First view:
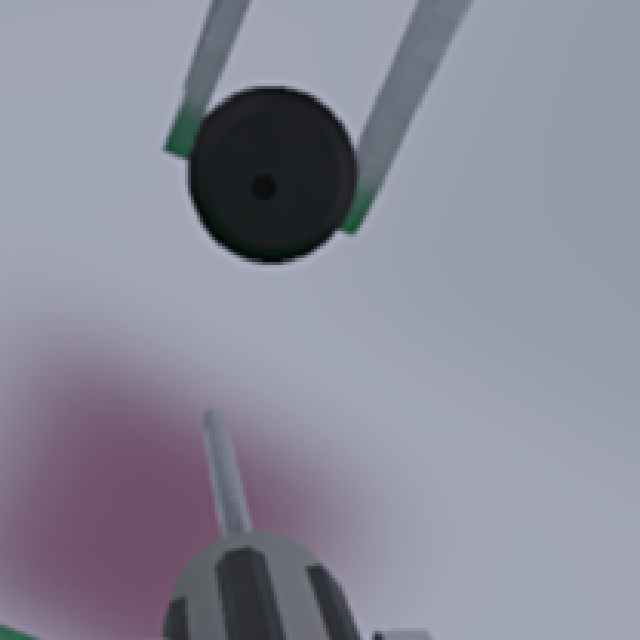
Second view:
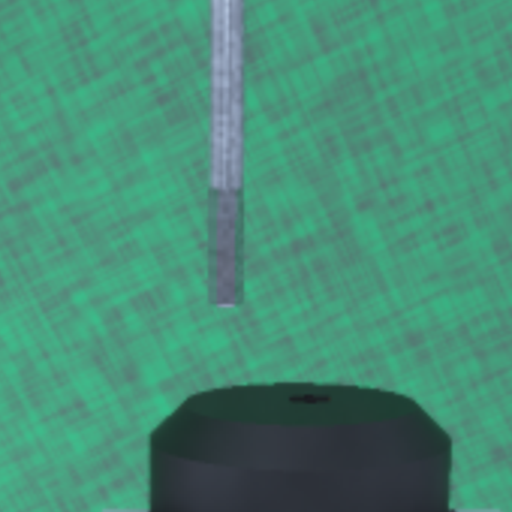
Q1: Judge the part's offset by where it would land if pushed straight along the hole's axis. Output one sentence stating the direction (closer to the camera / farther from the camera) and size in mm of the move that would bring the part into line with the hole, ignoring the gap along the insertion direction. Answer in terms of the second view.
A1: Move it 28 mm closer to the camera.
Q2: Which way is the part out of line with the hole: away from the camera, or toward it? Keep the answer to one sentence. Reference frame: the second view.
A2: It is out of line away from the camera.
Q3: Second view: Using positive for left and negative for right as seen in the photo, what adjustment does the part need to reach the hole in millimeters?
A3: -7 mm
